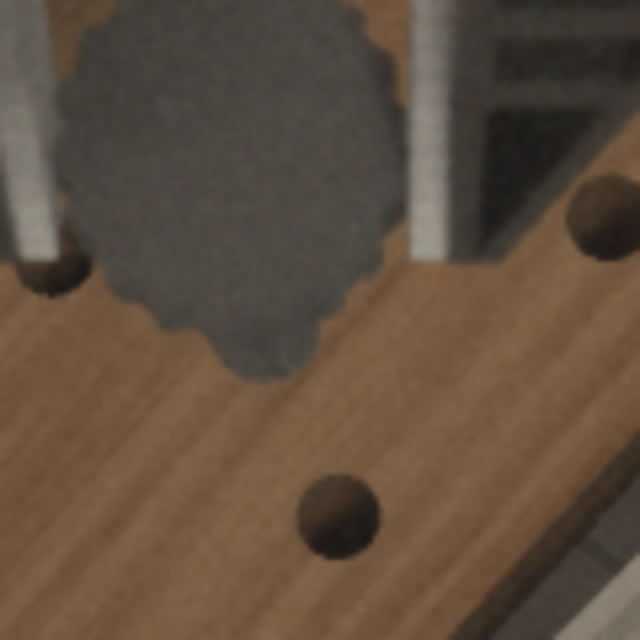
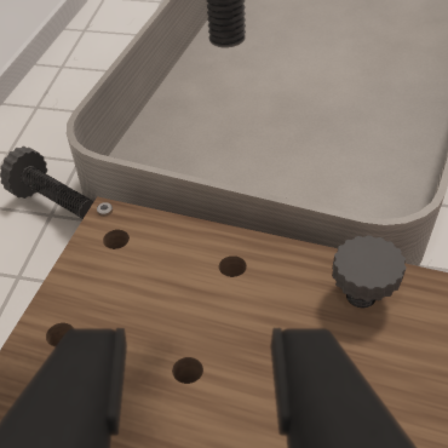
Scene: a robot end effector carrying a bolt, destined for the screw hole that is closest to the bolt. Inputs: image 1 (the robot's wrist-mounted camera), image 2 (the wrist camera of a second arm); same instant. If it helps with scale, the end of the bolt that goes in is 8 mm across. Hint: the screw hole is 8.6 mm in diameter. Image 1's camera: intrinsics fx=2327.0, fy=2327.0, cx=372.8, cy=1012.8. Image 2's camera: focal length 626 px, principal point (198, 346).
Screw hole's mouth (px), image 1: (338, 516)
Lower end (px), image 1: (264, 327)
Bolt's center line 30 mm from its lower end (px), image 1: (239, 187)
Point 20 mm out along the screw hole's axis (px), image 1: (315, 473)
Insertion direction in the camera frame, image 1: [0.09, -0.01, 1.00]
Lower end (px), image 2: (227, 39)
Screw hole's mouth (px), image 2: (232, 266)
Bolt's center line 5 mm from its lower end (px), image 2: (226, 15)
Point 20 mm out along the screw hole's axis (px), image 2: (231, 218)
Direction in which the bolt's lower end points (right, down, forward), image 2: [0.08, 0.63, 0.77]
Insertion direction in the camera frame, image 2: [0.06, 0.56, 0.83]
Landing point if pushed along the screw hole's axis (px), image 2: (232, 260)
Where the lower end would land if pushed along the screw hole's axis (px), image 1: (361, 526)

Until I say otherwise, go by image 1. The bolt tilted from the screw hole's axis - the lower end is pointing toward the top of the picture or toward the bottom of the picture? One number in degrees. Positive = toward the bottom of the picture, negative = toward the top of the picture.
-1

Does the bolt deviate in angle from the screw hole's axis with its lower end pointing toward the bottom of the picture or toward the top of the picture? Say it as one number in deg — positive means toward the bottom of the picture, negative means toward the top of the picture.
-1

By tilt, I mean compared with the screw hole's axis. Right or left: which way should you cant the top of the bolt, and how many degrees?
Left, 5 degrees

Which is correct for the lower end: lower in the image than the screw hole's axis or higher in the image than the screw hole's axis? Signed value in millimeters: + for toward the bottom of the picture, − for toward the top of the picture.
1.0

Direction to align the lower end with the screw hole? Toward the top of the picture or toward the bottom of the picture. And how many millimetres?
Up, 1.0 mm

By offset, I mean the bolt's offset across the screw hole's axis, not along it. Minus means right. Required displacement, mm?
2.3 mm

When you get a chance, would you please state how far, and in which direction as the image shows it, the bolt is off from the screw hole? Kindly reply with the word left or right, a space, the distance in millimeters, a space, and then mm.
right 2.3 mm

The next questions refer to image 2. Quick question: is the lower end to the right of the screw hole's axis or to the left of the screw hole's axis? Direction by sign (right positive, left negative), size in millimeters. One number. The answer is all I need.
0.0
